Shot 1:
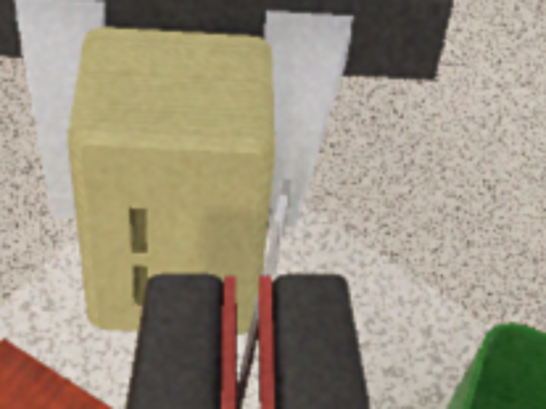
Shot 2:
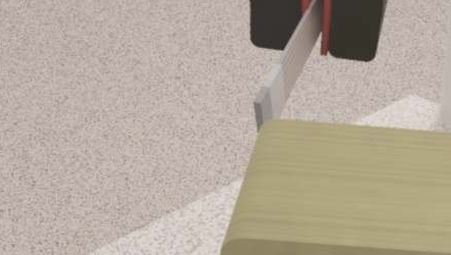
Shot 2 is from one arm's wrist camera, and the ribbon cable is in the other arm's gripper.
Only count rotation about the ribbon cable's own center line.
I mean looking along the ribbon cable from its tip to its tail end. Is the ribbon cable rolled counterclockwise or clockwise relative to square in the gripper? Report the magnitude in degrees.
5° counterclockwise
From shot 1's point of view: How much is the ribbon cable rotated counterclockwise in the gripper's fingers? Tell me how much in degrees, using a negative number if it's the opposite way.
-5
